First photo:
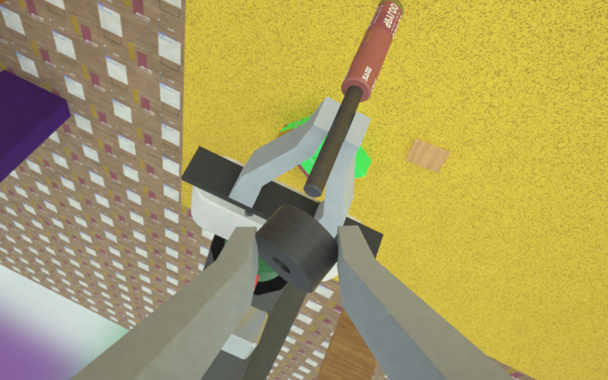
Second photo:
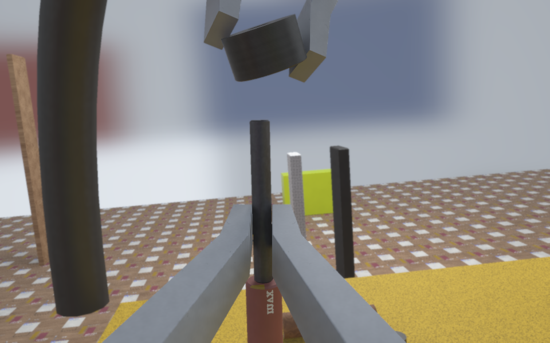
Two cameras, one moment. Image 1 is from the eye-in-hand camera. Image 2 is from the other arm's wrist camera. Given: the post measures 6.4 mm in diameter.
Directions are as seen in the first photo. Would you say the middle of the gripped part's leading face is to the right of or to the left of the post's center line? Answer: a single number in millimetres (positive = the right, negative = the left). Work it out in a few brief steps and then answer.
Leading end at (309, 232), post at (312, 192)
Gap along the axis ≈ 15.9 mm
Pushed straight on, it lands at (325, 193)
Its miss has a component of 13.1 px to the right
Scale that way ≈ 3.07 px/mm
Offset = 13.1 / 3.07 = 4.3 mm
Answer: 4.3

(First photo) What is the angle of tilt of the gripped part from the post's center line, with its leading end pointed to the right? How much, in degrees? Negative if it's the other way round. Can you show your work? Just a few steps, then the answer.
Leading end at (309, 232)
10 mm back along its center line: (288, 256)
If it were straight, that would be at (298, 259)
The difference has a component of 10.4 px to the left
At about 3.41 px/mm, that's 10.4 / 3.41 = 3.0 mm
Its tail end leans asin(3.0 / 10) = 17° that way, so its leading end points to the right
Answer: 17

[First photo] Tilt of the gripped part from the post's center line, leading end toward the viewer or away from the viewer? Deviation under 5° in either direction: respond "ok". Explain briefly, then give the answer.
If it were straight, the gripped part would be seen about 59° from end-on
It's seen about 71° from end-on
Its tail end leans 71 - 59 = 12° away from the viewer, so its leading end points toward the viewer
Answer: toward

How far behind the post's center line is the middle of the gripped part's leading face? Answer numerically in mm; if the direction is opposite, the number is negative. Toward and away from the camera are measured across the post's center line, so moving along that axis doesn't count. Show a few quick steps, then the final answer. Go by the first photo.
The first photo: leading end at (309, 232), post at (312, 192)
The second photo: leading end at (271, 69), post at (259, 120)
Let g be the gap along the axis, d the offset away from the first photo's camera, and s the offset to the right in the first photo
s ≈ 4.3 mm
In the first photo it looks 11.5 mm out along the axis: 0.81 g + 0.58 d - 0.01 s = 11.5
In the second photo it looks 16.0 mm out along the axis: 1.0 g - 0.02 d = 16.0
Solving: g = 16.0 mm, d = -2.4 mm
Answer: -2.4
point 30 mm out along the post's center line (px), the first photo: (278, 269)
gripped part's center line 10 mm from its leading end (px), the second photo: (261, 37)
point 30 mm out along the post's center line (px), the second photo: (257, 21)
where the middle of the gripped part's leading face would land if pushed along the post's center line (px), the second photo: (272, 119)

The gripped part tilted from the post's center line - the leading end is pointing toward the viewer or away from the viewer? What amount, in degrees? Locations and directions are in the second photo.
away, 13°

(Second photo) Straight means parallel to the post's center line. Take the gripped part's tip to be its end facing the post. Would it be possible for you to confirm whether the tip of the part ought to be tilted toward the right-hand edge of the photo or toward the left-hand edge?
It ought to be tilted toward the left-hand edge.
